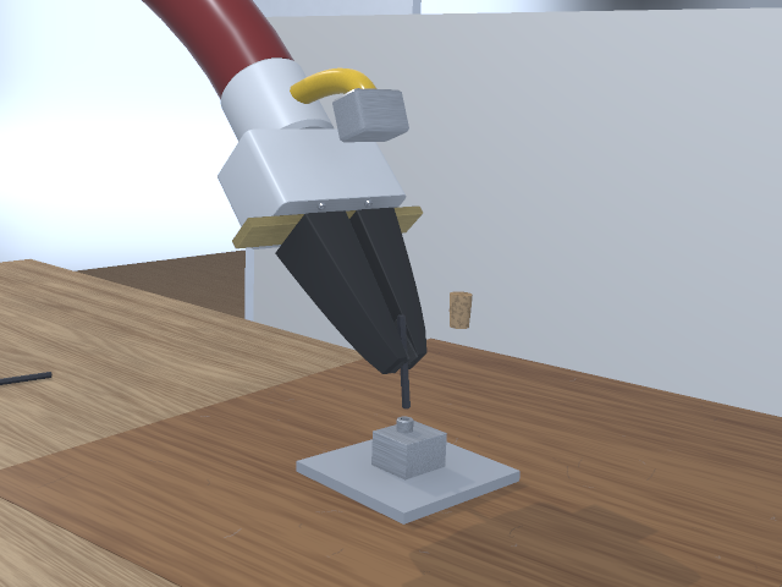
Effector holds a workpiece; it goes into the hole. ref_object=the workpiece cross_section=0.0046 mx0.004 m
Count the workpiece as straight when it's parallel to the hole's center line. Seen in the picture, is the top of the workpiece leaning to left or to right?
left
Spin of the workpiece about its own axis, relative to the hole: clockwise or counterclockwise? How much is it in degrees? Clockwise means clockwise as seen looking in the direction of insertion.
Can't tell exactly from this view: probably between 45° clockwise and 22° counterclockwise. A closer look or another angle would help.
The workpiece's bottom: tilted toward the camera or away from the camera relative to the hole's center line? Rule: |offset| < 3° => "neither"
neither
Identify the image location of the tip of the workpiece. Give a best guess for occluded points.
(406,408)
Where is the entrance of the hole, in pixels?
(405,419)
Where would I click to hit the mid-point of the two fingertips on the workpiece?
(405,365)
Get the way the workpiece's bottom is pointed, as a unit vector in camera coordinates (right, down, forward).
[0.06, 0.98, 0.19]
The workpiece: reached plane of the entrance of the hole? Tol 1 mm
No
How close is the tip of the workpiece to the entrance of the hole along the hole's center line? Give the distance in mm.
6.1 mm
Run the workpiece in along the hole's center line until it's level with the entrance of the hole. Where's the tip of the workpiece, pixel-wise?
(405,418)
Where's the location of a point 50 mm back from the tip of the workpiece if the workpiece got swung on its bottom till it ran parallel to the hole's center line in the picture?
(410,318)
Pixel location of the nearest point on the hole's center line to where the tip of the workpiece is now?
(405,408)
